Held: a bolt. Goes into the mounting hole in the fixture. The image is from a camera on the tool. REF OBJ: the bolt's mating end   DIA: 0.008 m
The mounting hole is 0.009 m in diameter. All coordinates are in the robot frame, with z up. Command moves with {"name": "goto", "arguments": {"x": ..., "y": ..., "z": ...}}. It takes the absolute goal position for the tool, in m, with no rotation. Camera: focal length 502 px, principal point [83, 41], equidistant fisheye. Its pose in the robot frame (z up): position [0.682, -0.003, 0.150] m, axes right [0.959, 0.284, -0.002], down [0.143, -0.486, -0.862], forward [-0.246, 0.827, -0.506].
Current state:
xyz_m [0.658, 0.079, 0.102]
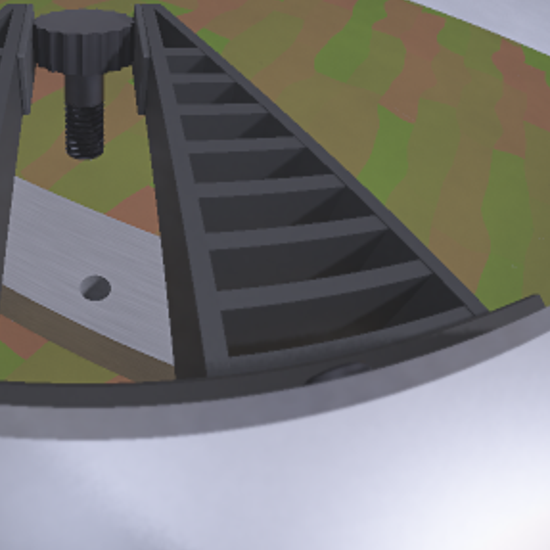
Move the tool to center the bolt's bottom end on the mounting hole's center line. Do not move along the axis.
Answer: {"name": "goto", "arguments": {"x": 0.660, "y": 0.082, "z": 0.102}}
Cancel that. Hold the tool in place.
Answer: {"name": "goto", "arguments": {"x": 0.658, "y": 0.079, "z": 0.102}}
